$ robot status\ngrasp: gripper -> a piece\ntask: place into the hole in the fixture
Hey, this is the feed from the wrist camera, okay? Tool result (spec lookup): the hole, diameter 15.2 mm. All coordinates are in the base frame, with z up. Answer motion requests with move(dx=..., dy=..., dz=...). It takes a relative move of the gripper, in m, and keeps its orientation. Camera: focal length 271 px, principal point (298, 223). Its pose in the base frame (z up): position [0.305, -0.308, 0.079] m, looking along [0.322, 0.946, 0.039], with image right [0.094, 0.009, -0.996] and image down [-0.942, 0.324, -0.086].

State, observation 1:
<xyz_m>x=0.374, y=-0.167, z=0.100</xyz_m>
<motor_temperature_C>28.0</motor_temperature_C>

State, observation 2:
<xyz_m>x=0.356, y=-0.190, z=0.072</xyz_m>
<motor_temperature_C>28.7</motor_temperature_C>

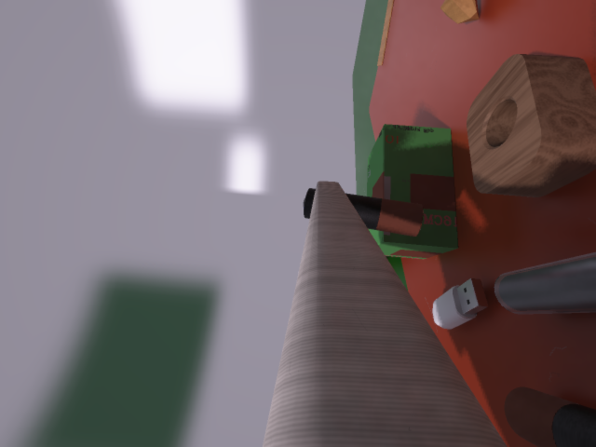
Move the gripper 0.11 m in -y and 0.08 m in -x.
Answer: move(dx=-0.080, dy=-0.110, dz=0.000)
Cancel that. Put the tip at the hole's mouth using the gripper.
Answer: move(dx=0.024, dy=-0.035, dz=-0.013)
